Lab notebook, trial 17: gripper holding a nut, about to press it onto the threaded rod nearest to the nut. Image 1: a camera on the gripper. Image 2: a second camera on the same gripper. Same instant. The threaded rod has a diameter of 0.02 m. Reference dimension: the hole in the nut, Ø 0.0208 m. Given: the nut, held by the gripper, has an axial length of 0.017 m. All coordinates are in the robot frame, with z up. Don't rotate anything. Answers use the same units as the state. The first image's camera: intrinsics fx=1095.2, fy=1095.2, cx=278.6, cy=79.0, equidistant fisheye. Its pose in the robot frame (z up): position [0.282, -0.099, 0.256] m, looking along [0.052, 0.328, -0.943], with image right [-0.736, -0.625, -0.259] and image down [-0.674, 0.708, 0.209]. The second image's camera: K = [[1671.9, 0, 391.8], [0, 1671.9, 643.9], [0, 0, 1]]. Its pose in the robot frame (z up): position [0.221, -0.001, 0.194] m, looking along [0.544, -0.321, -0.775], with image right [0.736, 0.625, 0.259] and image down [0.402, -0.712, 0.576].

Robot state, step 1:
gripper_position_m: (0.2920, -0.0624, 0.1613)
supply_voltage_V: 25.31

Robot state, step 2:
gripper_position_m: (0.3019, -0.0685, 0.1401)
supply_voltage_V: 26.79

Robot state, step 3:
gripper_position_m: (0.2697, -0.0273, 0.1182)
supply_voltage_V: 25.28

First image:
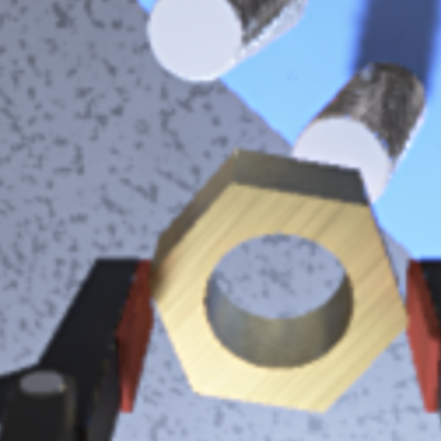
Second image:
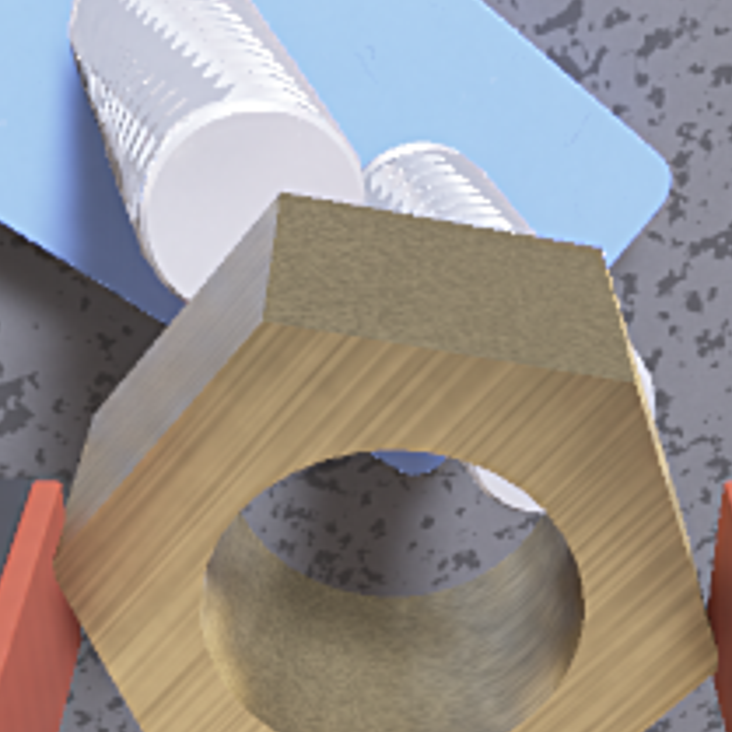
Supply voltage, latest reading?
25.28 V
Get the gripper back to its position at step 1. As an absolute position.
(0.2920, -0.0624, 0.1613)
